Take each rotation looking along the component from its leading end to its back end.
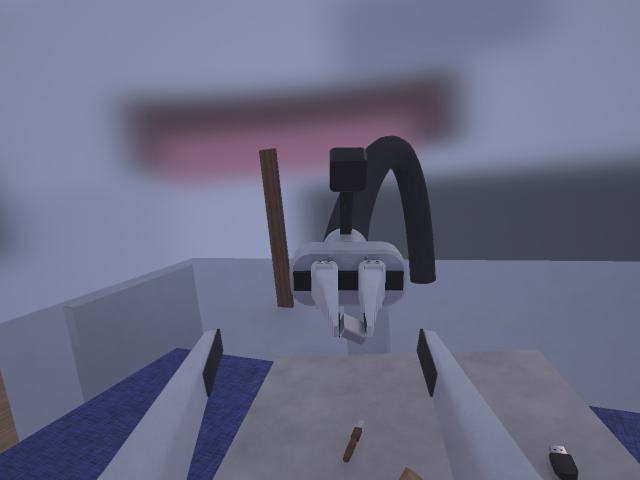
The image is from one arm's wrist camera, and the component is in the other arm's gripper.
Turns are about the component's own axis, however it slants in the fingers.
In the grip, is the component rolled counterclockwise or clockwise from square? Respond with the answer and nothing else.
Clockwise

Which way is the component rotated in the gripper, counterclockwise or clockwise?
Clockwise
